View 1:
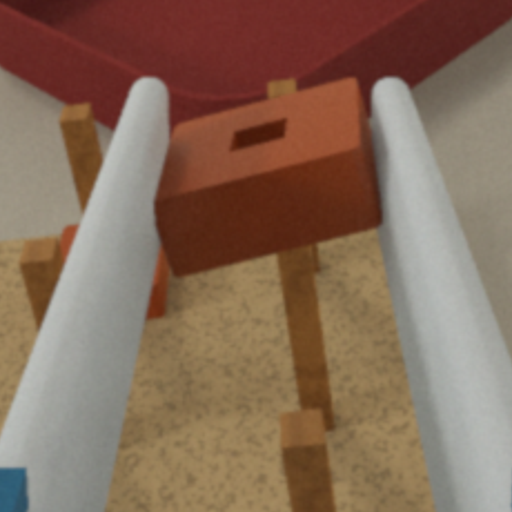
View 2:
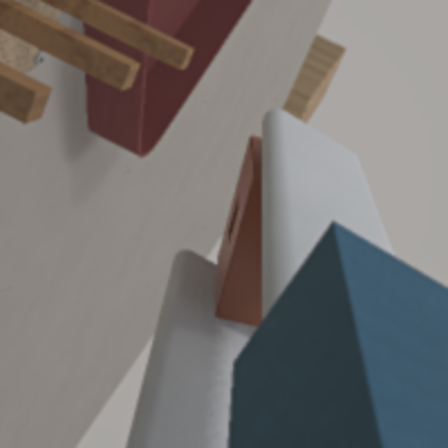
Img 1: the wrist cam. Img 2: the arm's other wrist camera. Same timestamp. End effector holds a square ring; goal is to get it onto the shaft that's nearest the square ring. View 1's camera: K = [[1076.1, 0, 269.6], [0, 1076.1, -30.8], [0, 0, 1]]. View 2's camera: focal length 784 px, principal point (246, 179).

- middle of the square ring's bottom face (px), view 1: (281, 207)
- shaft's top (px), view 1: (301, 427)
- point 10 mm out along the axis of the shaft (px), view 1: (293, 378)
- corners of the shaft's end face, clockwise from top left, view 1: (279, 413), (321, 408), (324, 443), (280, 448)
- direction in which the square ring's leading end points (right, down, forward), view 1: [0.29, 0.94, 0.19]
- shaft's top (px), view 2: (39, 105)
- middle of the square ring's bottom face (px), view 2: (233, 220)
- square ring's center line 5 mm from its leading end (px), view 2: (260, 227)
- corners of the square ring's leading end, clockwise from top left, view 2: (250, 133), (254, 172), (213, 320), (216, 259)
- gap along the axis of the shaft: 41.8 mm
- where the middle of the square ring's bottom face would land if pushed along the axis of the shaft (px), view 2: (31, 116)
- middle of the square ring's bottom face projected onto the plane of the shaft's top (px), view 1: (315, 434)
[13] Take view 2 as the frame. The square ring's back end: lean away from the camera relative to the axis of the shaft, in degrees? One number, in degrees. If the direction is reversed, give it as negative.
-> 10
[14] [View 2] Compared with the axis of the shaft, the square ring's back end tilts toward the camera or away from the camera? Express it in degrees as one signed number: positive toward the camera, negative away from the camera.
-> -10
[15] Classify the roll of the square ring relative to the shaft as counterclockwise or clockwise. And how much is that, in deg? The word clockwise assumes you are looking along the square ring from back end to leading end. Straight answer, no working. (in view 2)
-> clockwise, 2 degrees
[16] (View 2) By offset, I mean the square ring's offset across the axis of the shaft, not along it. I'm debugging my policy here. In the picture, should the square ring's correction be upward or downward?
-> Upward
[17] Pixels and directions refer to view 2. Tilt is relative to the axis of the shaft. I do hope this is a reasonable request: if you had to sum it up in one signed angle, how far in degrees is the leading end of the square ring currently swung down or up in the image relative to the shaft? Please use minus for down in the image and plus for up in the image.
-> -14°
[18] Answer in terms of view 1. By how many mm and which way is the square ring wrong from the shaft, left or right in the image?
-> 1.9 mm right
